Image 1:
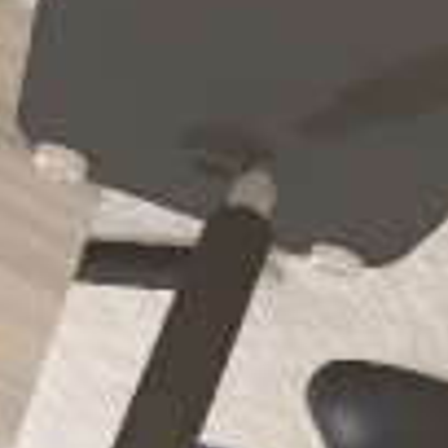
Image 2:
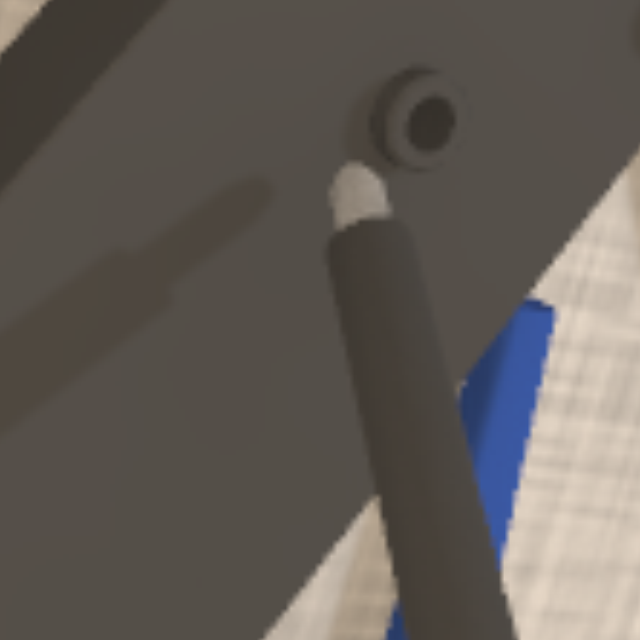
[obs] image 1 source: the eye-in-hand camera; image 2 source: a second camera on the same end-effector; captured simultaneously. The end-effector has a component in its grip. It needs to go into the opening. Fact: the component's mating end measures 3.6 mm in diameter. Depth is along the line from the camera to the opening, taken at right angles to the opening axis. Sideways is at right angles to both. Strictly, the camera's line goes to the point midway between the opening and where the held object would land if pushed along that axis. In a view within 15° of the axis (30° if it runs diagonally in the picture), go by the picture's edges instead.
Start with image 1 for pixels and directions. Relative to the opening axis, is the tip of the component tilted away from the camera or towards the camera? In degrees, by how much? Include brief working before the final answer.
If it were straight, the component would be seen about 72° from end-on
It's seen about 41° from end-on
Its tail end leans 72 - 41 = 31° towards the camera, so its tip points away from the camera
Final answer: 31° away

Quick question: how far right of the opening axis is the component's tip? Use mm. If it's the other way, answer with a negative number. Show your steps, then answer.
Tip at (259, 180), opening at (213, 169)
Gap along the axis ≈ 1.6 mm
Pushed straight in, it lands at (265, 162)
Its miss has a component of 47.3 px right
Scale that way ≈ 11.26 px/mm
Offset = 47.3 / 11.26 = 4.2 mm
Final answer: 4.2

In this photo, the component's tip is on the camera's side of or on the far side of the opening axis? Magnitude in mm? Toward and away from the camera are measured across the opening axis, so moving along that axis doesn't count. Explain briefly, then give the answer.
Image 1: tip at (259, 180), opening at (213, 169)
Image 2: tip at (352, 175), opening at (430, 124)
Let g be the gap along the axis, d the offset away from image 1's camera, and s the offset to the right in image 1
s ≈ 4.2 mm
In image 1 it looks -0.4 mm out along the axis: 0.95 g + 0.3 d = -0.4
In image 2 it looks 5.4 mm across the axis (down is positive): -0.98 d - 0.22 s = 5.4
Solving: g = 1.6 mm, d = -6.5 mm
Final answer: 6.5 mm to the camera's side
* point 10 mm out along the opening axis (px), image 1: (177, 272)
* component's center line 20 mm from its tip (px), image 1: (198, 334)
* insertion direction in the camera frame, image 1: [0.33, -0.94, 0.05]
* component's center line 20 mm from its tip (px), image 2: (405, 399)
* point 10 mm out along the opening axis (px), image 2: (513, 165)
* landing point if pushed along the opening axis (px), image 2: (340, 168)

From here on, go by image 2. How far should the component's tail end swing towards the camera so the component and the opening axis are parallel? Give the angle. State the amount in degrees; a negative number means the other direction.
-5

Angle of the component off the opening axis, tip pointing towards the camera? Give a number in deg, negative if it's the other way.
-5
